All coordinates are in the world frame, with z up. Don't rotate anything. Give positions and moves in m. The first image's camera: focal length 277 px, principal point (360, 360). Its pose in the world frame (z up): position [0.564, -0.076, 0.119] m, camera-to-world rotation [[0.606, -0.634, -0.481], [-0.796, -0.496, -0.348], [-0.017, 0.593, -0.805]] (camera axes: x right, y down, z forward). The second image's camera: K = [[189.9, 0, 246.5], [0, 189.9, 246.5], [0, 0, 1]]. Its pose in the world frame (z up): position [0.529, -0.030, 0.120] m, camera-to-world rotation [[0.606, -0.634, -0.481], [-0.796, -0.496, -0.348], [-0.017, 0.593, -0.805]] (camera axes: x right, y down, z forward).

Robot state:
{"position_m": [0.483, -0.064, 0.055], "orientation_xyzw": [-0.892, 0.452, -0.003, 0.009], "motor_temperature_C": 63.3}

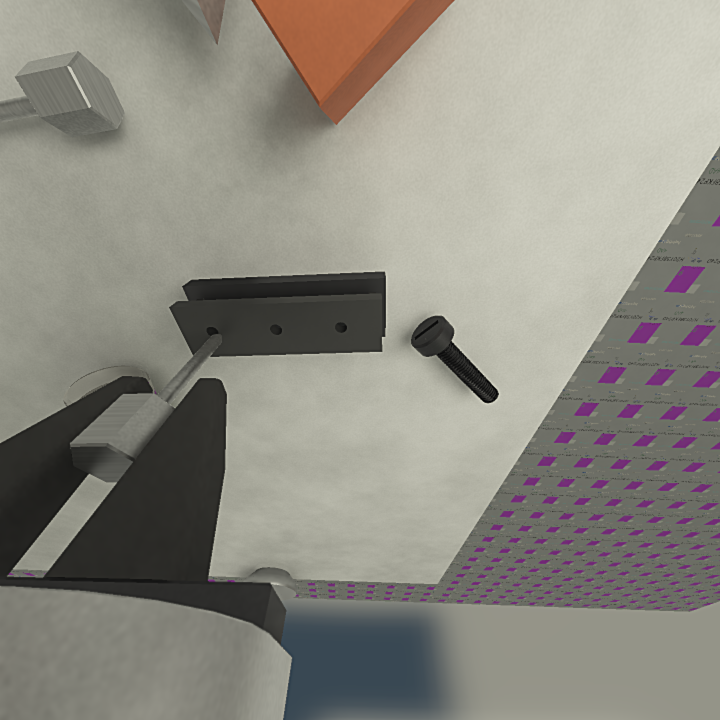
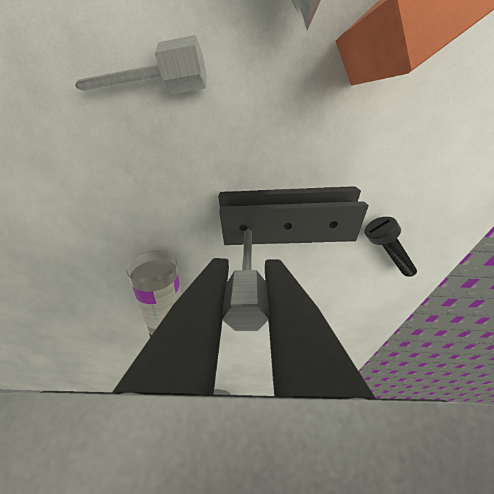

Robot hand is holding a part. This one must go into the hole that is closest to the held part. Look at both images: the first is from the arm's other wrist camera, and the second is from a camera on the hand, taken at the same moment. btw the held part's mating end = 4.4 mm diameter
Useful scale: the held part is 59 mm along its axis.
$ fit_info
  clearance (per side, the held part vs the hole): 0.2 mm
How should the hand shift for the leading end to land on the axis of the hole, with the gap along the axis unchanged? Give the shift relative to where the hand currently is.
[-0.001, 0.003, 0.000]
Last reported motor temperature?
63.3 C
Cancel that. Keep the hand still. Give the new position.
[0.483, -0.064, 0.055]
